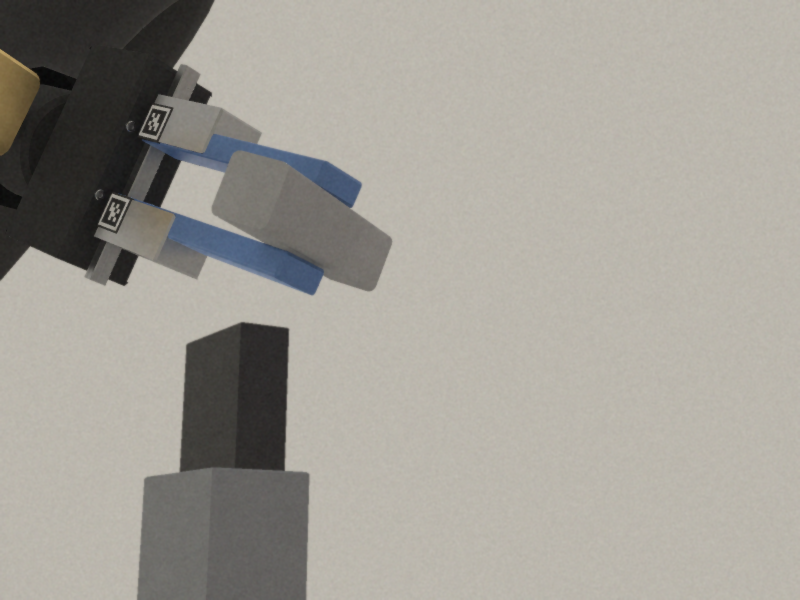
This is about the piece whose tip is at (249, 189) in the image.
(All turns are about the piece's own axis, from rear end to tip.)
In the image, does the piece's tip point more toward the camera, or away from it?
Toward
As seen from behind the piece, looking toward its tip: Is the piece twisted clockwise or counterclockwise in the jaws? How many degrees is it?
Clockwise, 3.0 degrees
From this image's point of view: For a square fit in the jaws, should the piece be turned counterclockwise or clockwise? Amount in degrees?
Clockwise, 3.0 degrees
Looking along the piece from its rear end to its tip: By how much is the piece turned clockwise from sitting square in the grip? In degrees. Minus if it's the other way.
3.0
